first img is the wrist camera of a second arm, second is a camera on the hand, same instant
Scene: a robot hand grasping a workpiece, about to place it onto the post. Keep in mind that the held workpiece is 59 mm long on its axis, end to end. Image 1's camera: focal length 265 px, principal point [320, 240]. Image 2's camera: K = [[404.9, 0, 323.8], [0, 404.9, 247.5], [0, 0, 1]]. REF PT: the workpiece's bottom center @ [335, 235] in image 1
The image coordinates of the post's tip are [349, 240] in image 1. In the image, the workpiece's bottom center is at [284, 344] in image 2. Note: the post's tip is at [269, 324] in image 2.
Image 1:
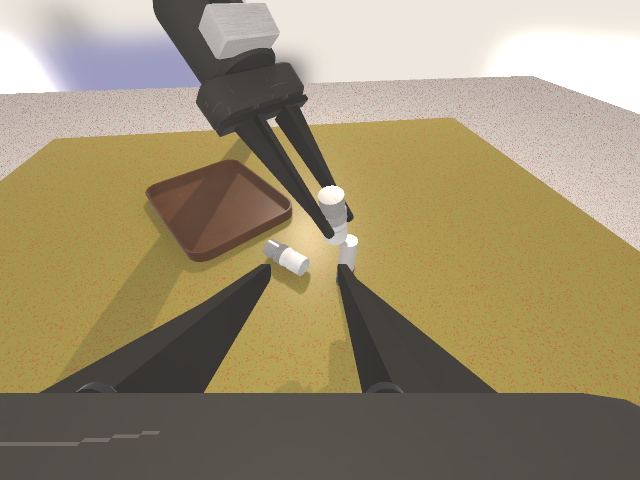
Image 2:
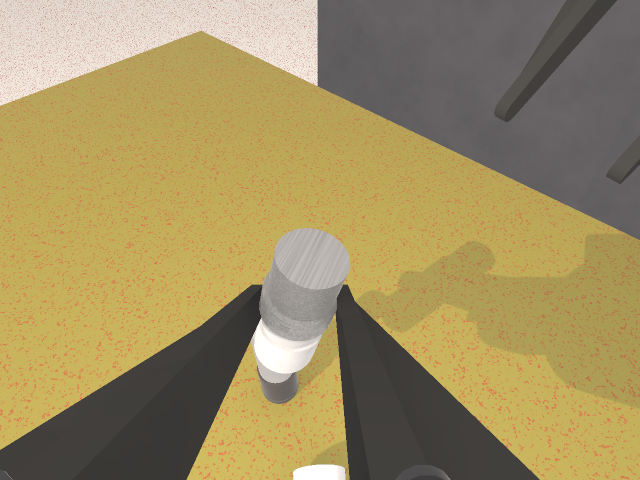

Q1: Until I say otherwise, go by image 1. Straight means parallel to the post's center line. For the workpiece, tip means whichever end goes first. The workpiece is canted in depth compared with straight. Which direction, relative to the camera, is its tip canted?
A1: Away from the camera
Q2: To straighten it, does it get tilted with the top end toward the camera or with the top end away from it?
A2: Top away
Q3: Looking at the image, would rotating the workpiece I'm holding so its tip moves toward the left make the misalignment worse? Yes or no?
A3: No
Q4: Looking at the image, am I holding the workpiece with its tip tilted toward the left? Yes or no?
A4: No
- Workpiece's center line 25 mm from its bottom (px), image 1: [333, 220]
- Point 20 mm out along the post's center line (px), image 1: [350, 226]
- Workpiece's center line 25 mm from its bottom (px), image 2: [294, 314]
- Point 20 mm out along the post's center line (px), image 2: [264, 299]
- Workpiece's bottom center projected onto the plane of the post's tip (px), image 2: [285, 350]
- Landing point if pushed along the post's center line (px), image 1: [335, 239]
